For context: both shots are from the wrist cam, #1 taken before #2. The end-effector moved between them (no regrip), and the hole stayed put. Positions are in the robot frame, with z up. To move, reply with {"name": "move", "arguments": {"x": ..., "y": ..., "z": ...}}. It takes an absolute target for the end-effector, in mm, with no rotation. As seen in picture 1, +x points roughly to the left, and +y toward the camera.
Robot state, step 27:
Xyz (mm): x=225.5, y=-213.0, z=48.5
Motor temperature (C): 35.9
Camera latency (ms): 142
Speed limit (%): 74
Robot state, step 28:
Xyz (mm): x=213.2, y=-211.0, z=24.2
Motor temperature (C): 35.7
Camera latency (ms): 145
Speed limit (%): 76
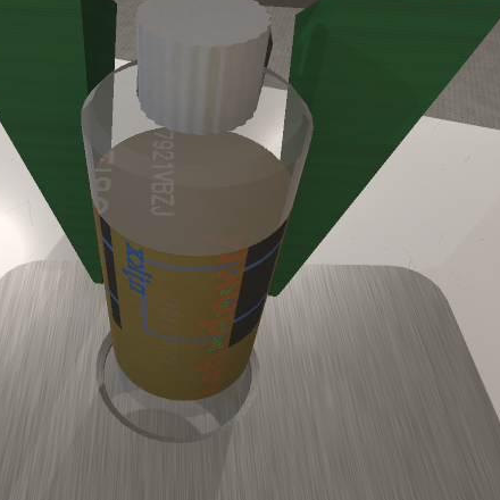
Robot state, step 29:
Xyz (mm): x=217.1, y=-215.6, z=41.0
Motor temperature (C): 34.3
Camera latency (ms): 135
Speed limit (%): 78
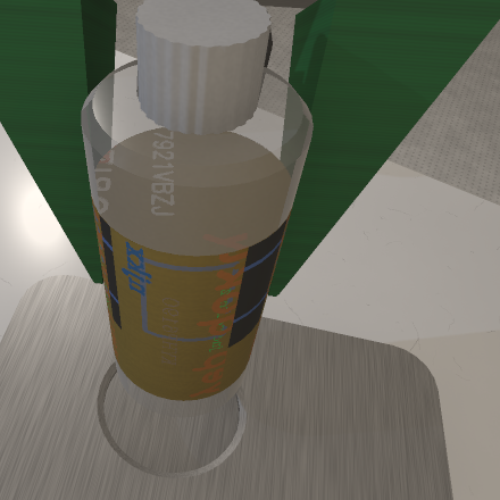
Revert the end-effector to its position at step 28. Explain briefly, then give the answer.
Now at x=217.1, y=-215.6, z=41.0
Move by x=-3.9, y=4.6, z=-16.8
x: 217.1 - 3.9 = 213.2
y: -215.6 + 4.6 = -211.0
z: 41.0 - 16.8 = 24.2
So: {"name": "move", "arguments": {"x": 213.2, "y": -211.0, "z": 24.2}}
